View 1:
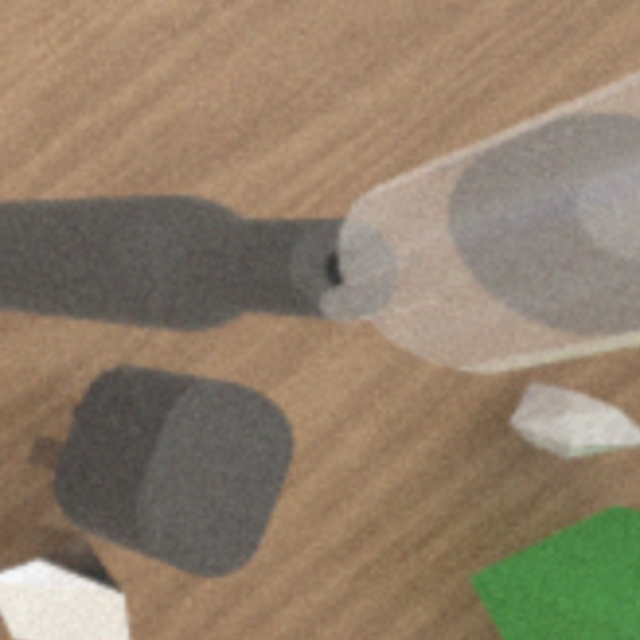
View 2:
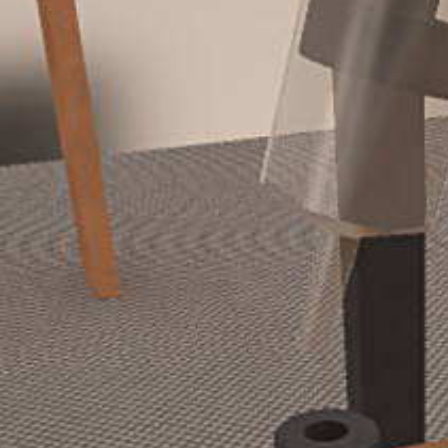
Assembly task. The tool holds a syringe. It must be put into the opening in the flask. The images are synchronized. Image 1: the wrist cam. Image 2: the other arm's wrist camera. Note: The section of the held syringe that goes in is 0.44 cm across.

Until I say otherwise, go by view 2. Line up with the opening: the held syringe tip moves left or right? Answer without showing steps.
right
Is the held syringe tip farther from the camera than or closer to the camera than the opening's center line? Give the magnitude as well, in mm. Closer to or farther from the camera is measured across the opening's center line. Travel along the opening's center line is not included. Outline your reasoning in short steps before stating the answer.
View 2: tip at x=310, y=347, opening at x=326, y=430
View 1: tip at x=340, y=306, opening at x=347, y=269
Let g be the gap along the axis, d the offset away from view 2's camera, and s the offset to the right in view 2
s ≈ -1.1 mm
In view 2 it looks 9.0 mm out along the axis: 0.88 g + 0.47 d = 9.0
In view 1 it looks -0.6 mm out along the axis: 0.64 g - 0.71 d - 0.29 s = -0.6
Solving: g = 6.4 mm, d = 7.1 mm
=> farther, 7.1 mm
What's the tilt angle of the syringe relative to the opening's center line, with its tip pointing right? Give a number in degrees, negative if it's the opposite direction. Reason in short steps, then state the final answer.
Tip at x=310, y=347
30 mm back along its center line: x=384, y=60
If it were straight, that would be at x=291, y=51
The difference has a component of 92.6 px right
At about 10.52 px/mm, that's 92.6 / 10.52 = 8.8 mm
Its back end leans asin(8.8 / 30) = 17° that way, so its tip points left
=> -17
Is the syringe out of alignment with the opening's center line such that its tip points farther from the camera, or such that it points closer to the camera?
closer
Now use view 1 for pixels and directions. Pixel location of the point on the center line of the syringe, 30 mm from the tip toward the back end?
x=583, y=230
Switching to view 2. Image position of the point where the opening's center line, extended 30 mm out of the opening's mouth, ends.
x=309, y=139
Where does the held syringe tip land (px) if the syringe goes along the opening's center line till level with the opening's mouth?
x=313, y=401
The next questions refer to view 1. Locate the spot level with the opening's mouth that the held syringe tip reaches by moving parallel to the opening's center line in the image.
x=289, y=302
